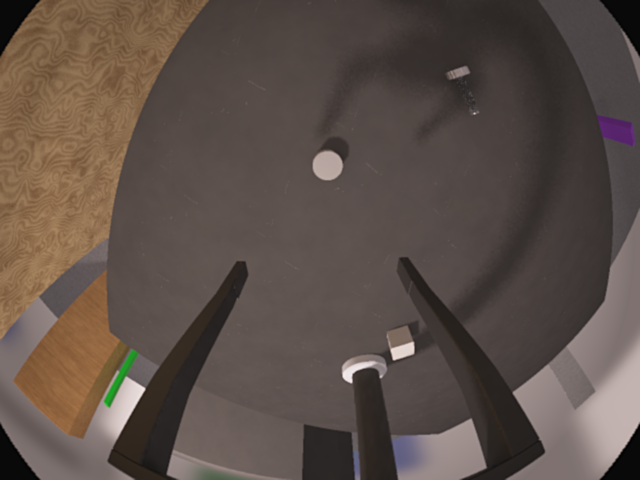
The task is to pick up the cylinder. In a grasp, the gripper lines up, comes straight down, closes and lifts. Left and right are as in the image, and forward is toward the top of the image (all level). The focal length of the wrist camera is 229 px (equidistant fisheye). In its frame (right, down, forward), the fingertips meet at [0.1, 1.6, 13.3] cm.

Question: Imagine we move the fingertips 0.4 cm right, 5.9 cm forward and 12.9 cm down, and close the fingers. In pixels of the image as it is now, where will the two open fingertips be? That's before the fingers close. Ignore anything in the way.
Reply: [280, 148] and [368, 147]

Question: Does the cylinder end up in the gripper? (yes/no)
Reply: no
